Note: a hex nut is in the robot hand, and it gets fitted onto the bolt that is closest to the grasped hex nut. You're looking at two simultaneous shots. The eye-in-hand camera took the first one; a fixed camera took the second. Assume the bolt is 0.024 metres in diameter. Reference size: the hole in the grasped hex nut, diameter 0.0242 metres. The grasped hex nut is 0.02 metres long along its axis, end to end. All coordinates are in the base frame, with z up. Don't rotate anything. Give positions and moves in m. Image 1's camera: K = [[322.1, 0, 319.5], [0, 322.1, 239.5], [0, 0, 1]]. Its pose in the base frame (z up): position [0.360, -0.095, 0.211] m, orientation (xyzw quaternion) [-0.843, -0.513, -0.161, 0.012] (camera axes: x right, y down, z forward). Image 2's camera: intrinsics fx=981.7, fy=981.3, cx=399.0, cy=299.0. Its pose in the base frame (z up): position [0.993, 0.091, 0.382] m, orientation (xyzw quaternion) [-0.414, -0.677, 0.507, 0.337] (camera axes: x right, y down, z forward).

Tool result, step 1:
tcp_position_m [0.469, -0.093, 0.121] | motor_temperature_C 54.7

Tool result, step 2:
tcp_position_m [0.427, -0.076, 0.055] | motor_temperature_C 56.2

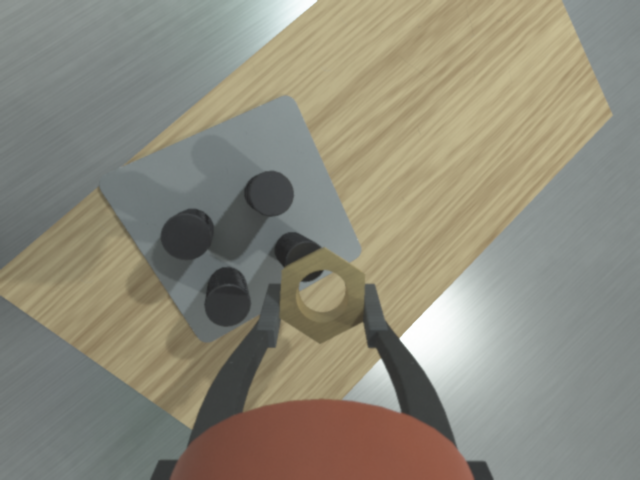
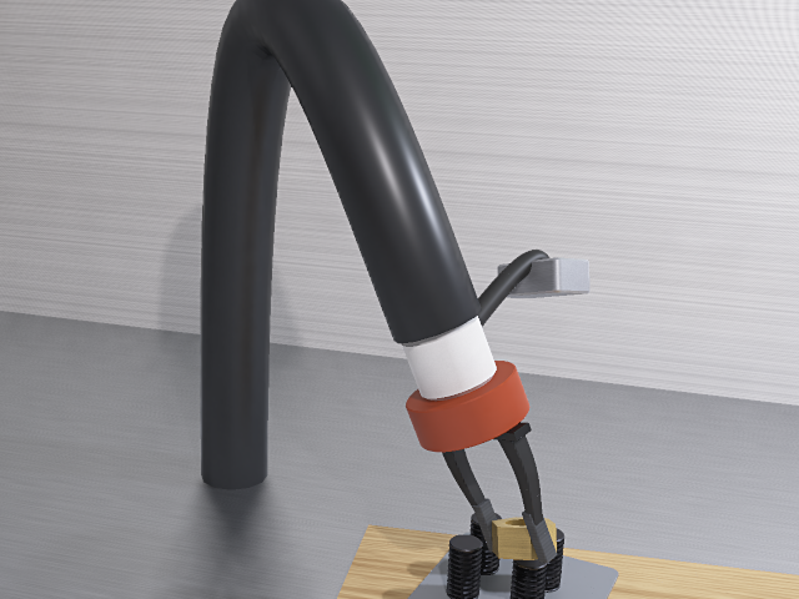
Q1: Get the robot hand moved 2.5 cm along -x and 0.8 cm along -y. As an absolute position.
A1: [0.402, -0.084, 0.055]
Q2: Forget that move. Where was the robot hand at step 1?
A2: [0.469, -0.093, 0.121]
